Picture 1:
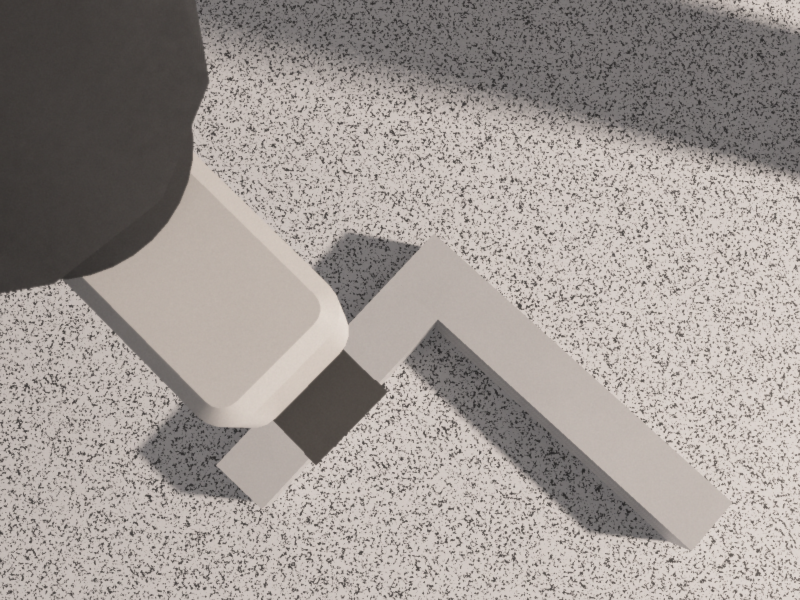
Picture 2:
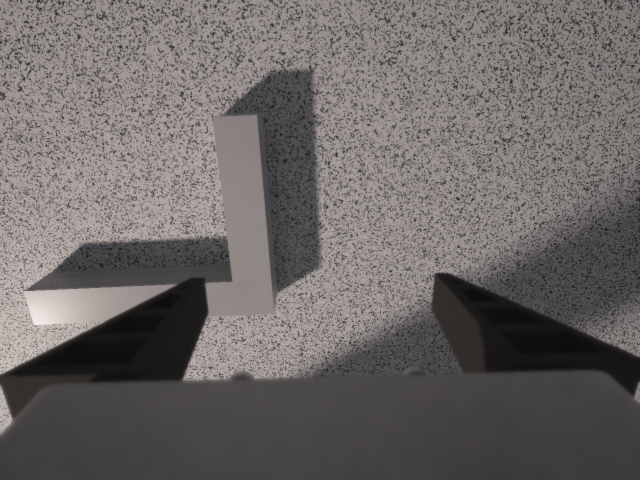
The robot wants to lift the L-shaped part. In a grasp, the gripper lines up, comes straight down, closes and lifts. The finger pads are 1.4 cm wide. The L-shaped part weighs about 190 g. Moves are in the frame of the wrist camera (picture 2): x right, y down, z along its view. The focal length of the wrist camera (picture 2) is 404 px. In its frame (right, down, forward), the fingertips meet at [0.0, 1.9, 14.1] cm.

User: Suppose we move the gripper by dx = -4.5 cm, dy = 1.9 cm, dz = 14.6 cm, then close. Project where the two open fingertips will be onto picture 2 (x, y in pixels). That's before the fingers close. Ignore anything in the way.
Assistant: [201, 294] and [312, 291]

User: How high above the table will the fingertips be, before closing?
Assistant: 1.7 cm

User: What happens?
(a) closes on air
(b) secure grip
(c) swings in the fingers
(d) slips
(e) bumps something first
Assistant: e

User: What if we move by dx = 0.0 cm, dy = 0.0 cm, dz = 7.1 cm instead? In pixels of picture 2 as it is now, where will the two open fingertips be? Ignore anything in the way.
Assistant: [244, 276] and [395, 273]

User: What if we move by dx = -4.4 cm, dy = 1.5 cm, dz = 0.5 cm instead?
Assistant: [86, 334] and [306, 329]
